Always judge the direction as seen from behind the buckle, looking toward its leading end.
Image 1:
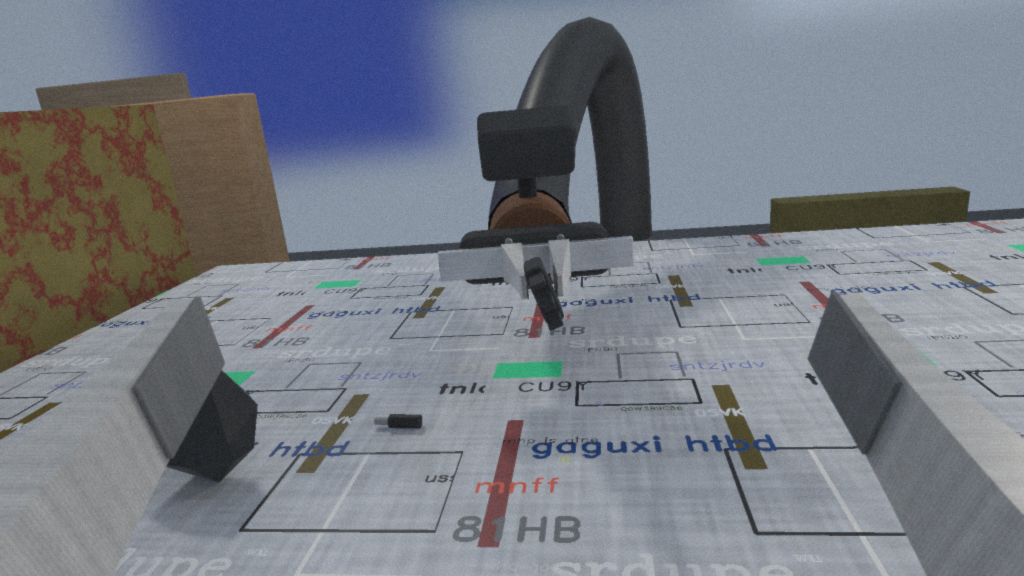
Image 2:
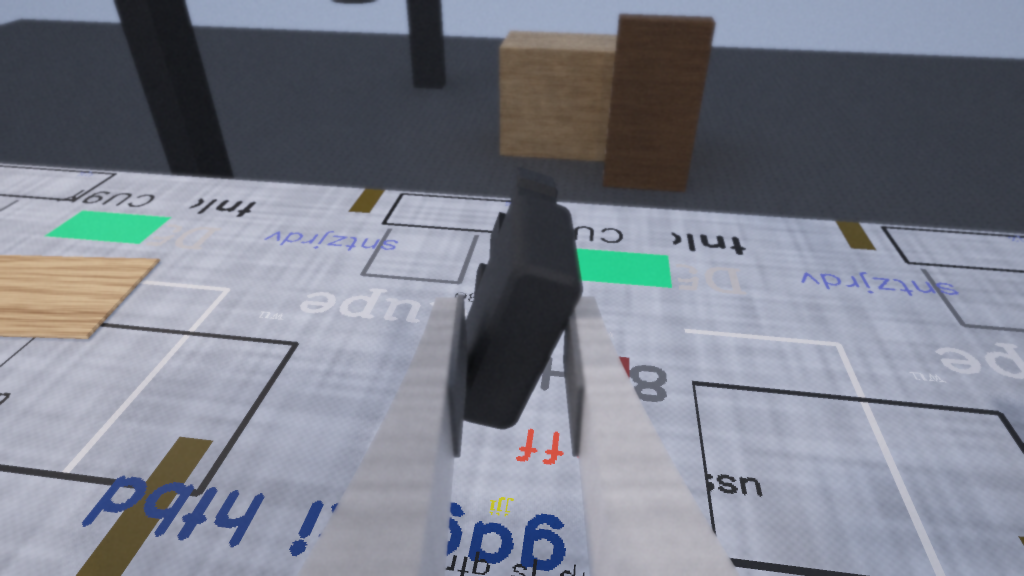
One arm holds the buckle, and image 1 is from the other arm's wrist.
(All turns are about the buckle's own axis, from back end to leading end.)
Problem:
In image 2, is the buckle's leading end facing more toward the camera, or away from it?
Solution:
Away

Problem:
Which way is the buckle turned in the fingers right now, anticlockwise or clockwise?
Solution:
Clockwise

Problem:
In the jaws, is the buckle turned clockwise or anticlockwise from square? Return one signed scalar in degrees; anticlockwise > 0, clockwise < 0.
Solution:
-19
